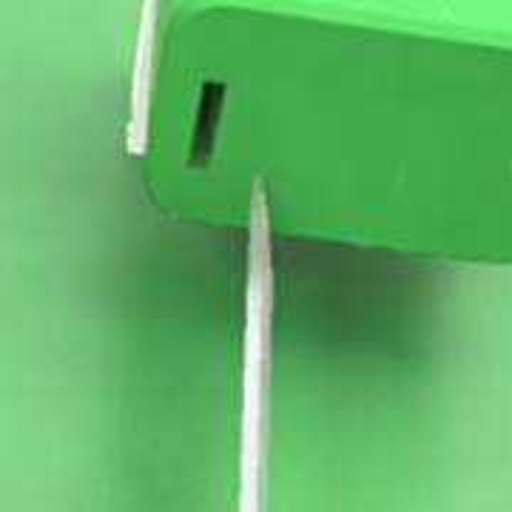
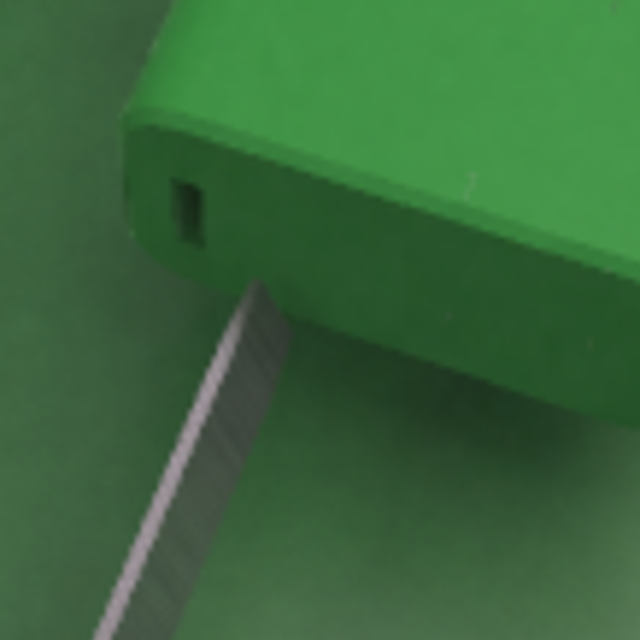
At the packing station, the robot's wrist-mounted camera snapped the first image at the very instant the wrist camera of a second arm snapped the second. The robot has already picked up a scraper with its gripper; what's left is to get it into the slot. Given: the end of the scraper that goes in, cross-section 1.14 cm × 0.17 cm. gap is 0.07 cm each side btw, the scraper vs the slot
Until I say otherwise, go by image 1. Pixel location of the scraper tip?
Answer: [262, 208]
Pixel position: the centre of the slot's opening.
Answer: [206, 126]
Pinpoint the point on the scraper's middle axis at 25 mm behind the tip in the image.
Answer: [258, 336]
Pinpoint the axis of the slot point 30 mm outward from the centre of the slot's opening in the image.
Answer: [200, 276]
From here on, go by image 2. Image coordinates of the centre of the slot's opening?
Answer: [188, 214]
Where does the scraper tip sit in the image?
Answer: [274, 305]
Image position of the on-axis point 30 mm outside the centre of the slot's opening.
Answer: [69, 484]
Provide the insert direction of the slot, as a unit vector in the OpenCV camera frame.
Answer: [0.35, -0.80, 0.48]
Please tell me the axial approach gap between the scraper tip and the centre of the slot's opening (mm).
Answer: 1.8
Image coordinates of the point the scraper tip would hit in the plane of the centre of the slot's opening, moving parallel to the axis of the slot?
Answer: [280, 290]
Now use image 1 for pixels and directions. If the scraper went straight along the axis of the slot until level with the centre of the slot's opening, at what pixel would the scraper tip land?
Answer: [262, 200]
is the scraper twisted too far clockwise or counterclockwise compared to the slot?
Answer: counterclockwise
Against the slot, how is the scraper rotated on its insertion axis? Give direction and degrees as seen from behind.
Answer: Anticlockwise 18°
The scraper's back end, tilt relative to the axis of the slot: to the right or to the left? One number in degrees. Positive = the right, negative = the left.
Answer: -1
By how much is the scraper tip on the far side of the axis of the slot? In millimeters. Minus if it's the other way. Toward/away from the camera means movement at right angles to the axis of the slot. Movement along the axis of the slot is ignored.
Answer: 11.3
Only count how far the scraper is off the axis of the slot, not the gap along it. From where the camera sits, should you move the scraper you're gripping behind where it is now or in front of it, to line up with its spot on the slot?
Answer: In front
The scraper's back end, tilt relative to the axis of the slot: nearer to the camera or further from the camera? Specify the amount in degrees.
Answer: 1 deg further
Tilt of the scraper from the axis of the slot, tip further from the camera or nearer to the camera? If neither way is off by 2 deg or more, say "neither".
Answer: neither
